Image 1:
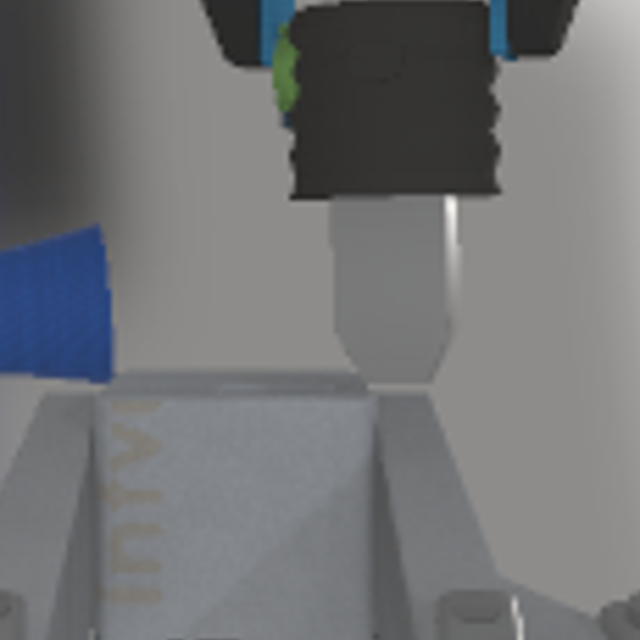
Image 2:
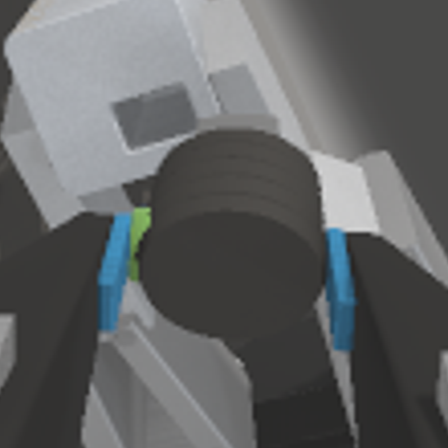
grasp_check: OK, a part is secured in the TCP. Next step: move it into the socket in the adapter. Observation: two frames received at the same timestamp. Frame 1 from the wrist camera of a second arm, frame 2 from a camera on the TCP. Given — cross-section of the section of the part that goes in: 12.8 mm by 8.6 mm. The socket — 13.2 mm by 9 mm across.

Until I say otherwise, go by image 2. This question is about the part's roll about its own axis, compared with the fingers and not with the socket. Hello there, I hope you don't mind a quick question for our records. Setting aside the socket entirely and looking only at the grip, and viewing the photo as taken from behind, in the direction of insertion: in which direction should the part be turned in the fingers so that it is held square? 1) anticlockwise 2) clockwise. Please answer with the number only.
2
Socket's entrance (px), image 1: (277, 388)
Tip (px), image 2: (240, 126)
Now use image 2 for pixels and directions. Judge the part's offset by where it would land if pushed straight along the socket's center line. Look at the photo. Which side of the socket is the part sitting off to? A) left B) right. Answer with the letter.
B
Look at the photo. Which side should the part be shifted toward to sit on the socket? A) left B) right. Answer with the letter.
A
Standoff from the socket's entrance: 1 mm
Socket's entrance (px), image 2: (155, 118)
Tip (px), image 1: (398, 383)
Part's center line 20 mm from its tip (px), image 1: (394, 204)
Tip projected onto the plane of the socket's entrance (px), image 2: (240, 123)
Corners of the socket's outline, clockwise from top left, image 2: (110, 106), (182, 84), (200, 131), (128, 153)
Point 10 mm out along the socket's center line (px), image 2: (149, 146)
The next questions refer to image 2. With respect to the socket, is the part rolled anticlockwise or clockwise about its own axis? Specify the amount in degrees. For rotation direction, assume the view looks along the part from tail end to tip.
Clockwise, 15°
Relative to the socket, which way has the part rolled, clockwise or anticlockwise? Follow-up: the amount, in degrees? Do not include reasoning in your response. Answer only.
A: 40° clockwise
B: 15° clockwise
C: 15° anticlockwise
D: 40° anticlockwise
B
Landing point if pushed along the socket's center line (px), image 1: (399, 393)
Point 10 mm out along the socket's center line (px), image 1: (277, 301)
